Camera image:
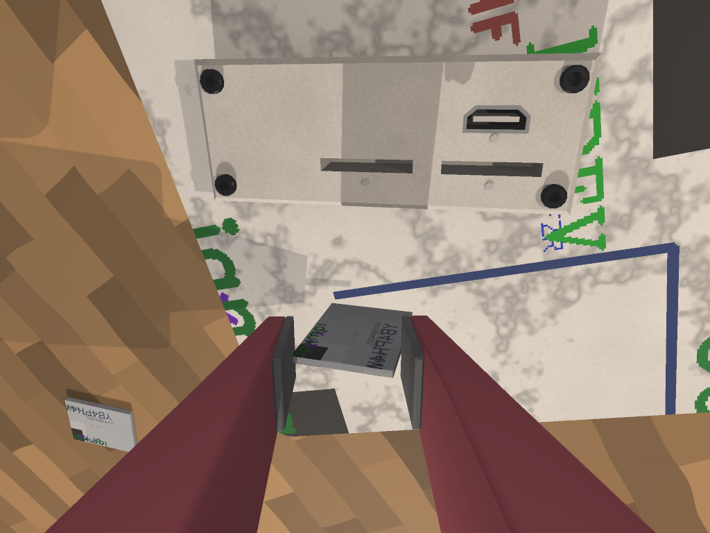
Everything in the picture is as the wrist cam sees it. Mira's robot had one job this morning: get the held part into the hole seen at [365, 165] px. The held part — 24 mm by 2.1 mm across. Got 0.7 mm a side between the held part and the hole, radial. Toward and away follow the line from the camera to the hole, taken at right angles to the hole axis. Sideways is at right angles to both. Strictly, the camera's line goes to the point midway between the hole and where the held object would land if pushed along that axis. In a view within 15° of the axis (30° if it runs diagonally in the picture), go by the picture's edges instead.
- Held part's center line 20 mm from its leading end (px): [354, 342]
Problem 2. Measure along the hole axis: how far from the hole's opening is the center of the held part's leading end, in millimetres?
Hard to tell from nearly end-on: about 0 to 12 mm. A look from the side would help.
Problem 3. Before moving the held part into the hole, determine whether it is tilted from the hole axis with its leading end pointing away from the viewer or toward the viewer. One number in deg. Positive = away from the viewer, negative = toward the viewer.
4
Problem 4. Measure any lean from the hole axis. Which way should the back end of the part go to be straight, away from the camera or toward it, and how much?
Away from the camera, 4 degrees.
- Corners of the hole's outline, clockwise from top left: [320, 157], [413, 160], [412, 173], [320, 170]
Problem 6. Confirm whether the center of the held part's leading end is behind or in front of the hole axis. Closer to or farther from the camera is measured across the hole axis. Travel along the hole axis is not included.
Behind
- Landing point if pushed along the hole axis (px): [375, 296]
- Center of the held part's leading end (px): [371, 310]
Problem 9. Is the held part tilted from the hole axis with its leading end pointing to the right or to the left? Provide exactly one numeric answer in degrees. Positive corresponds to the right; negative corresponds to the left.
6
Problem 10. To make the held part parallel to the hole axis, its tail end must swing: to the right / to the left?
Right
